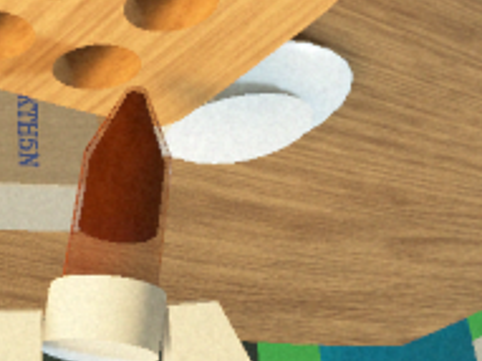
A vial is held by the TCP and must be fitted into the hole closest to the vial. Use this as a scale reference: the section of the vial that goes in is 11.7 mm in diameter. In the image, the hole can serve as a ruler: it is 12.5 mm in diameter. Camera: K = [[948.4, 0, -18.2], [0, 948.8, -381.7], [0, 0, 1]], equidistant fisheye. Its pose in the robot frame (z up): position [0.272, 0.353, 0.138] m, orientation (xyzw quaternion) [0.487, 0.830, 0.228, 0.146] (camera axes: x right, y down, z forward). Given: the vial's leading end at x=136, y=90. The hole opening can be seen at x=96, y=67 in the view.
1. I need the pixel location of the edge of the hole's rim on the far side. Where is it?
x=99, y=89
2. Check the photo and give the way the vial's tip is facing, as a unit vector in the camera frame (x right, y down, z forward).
[0.20, -0.53, 0.82]
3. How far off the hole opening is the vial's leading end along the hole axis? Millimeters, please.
4.2 mm
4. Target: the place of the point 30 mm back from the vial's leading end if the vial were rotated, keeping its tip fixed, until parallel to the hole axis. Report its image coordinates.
x=153, y=293
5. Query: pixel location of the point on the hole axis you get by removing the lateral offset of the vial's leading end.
x=98, y=93
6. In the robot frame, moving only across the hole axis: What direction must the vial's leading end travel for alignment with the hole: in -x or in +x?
+x
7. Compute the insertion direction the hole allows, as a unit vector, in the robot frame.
[0.00, 0.00, -1.00]
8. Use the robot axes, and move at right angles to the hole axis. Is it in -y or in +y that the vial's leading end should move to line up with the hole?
-y
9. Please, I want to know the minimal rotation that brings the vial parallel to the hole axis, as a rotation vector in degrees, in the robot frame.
[-8, -6, 0]
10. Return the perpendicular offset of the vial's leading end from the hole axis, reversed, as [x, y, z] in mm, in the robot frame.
[2.9, -4.3, 0.0]
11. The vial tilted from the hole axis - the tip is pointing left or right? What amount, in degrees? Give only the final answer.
right, 10°
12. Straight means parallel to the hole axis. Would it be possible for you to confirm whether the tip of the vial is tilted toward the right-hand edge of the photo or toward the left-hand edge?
It is tilted toward the right-hand edge.
